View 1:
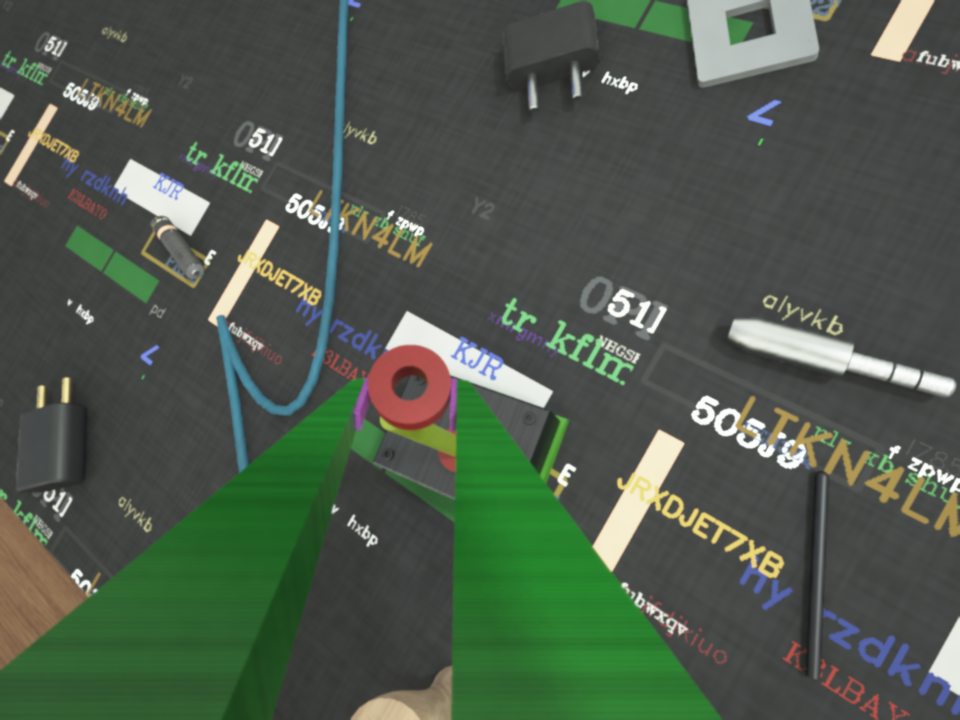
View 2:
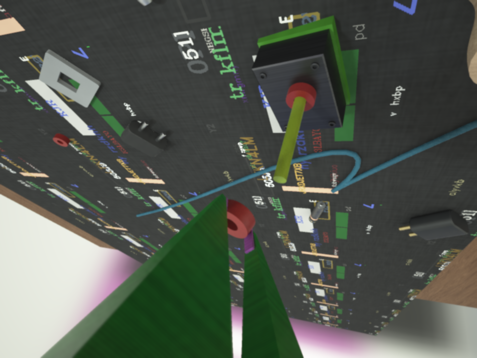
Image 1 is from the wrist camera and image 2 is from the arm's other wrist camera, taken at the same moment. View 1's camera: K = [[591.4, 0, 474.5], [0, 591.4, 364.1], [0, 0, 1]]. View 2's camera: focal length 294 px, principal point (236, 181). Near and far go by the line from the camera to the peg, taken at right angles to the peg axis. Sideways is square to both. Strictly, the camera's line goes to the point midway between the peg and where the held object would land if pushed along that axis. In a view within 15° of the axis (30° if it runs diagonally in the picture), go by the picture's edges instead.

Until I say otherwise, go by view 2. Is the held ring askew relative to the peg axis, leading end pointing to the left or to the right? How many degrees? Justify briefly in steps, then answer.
Leading end at (238, 213)
10 mm back along its center line: (225, 230)
If it were straight, that would be at (232, 234)
The difference has a component of 7.0 px to the left
At about 2.4 px/mm, that's 7.0 / 2.4 = 2.9 mm
Its back end leans asin(2.9 / 10) = 17° that way, so its leading end points to the right
Final answer: right, 17°
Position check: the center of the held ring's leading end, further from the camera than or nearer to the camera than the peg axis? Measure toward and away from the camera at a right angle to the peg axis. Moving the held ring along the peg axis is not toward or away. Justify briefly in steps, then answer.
View 2: leading end at (238, 213), peg at (279, 179)
View 1: leading end at (411, 392), peg at (391, 417)
Let g be the gap along the axis, d the offset away from view 2's camera, and s the offset to the right in view 2
s ≈ -14.0 mm
In view 2 it looks 18.4 mm out along the axis: 0.88 g + 0.48 d + 0.03 s = 18.4
In view 1 it looks -1.7 mm out along the axis: 0.48 g + 0.78 d + 0.41 s = -1.7
Solving: g = 27.9 mm, d = -12.0 mm
Final answer: nearer
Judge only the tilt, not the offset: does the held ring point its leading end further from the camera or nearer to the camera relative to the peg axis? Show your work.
Leading end at (238, 213)
10 mm back along its center line: (225, 230)
If it were straight, that would be at (232, 234)
The difference has a component of 1.3 px nearer to the camera
At about 0.71 px/mm, that's 1.3 / 0.71 = 1.8 mm
Its back end leans asin(1.8 / 10) = 10° that way, so its leading end points further from the camera
Final answer: further
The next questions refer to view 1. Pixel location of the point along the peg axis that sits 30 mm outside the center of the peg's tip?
(331, 390)
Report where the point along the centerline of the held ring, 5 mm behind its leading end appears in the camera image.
(410, 385)
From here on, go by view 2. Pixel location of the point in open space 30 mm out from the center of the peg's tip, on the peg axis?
(265, 234)
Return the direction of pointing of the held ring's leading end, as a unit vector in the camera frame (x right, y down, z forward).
[0.54, -0.64, 0.55]
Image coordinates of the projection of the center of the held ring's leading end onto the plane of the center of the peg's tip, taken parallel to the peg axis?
(255, 159)
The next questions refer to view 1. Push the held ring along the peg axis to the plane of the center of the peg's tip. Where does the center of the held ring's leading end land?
(457, 418)
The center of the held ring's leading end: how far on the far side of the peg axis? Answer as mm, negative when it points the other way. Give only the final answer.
-17.1
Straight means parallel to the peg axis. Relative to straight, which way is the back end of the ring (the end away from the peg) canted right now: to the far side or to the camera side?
Camera side
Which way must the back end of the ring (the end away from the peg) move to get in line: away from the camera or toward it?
Away from the camera
